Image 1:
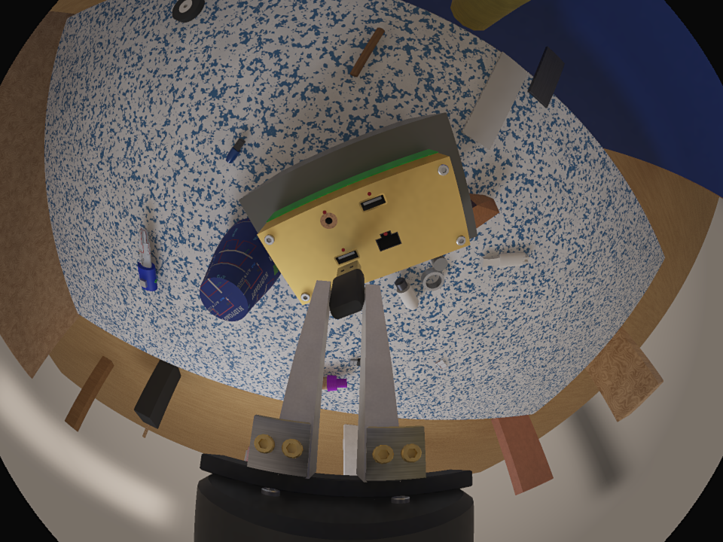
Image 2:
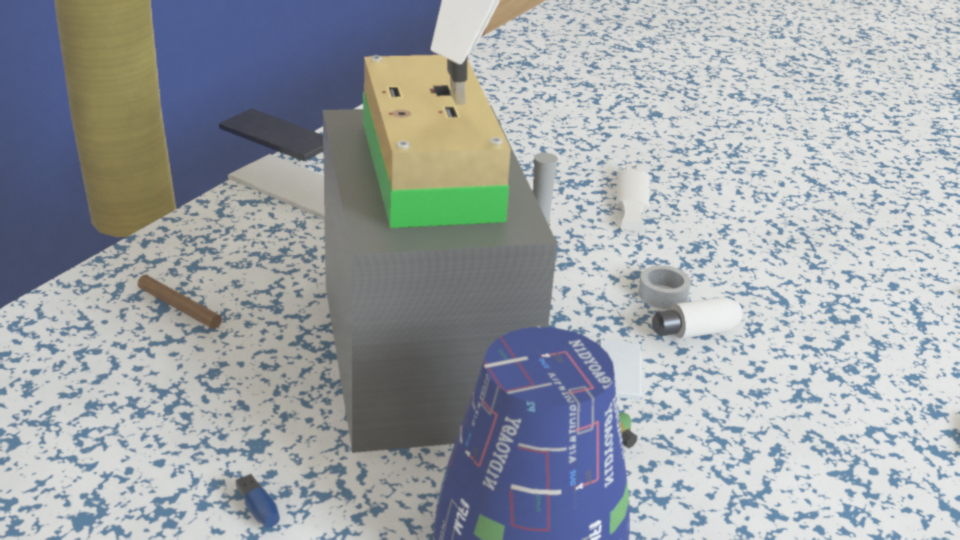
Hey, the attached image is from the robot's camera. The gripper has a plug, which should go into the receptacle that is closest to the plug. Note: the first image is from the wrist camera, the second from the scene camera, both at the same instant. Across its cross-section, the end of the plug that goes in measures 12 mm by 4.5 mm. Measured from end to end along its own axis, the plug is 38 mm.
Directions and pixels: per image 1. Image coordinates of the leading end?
[349, 267]
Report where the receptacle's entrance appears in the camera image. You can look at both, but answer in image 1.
[347, 257]
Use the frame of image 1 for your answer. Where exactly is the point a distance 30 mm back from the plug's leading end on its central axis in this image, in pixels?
[347, 298]
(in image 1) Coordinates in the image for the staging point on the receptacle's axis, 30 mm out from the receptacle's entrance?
[346, 289]
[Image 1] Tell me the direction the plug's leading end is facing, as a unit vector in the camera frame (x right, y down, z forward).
[-0.01, -0.47, 0.88]
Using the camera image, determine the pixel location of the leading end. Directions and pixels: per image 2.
[457, 99]
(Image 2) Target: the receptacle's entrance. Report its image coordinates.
[451, 112]
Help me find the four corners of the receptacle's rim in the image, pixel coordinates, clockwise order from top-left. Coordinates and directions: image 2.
[444, 106], [453, 106], [458, 117], [448, 117]
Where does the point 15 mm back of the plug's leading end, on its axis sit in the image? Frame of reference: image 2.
[457, 70]
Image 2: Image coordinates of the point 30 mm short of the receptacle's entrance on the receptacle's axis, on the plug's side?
[453, 52]
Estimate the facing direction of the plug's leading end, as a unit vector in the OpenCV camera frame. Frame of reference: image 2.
[0.01, 0.84, 0.55]
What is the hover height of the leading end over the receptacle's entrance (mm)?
6.2 mm
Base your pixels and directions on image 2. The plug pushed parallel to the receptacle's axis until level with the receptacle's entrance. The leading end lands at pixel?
[457, 111]
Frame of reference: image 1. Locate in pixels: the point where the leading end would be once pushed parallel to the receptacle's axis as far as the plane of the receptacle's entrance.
[349, 261]
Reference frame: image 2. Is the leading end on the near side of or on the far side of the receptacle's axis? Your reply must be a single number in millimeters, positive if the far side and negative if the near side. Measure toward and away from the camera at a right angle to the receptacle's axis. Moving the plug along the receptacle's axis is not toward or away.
0.7
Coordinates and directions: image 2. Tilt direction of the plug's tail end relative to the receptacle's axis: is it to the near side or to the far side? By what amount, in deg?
near side, 1 degree
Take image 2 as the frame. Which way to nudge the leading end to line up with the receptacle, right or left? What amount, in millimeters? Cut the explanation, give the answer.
left, 2.9 mm
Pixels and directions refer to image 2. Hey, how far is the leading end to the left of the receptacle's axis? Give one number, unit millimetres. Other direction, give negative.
-2.9
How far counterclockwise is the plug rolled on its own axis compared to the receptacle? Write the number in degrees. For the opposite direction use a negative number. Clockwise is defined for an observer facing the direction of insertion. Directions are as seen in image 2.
3
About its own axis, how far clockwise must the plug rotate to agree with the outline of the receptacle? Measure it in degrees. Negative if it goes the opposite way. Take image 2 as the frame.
3
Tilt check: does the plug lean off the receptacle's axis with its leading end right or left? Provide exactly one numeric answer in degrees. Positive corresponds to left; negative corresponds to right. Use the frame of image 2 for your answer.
-4
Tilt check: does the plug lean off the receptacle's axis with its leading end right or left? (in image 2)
right
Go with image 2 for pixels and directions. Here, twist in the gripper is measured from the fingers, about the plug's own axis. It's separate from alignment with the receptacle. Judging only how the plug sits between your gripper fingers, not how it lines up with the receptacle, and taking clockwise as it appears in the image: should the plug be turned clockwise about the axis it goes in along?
Yes
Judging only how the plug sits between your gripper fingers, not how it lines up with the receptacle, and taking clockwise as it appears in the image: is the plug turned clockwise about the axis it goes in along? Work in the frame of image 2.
No
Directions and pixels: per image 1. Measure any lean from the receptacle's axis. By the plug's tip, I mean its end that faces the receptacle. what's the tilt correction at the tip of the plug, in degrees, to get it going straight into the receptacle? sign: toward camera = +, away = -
+3°
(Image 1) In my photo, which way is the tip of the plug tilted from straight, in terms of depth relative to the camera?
Away from the camera
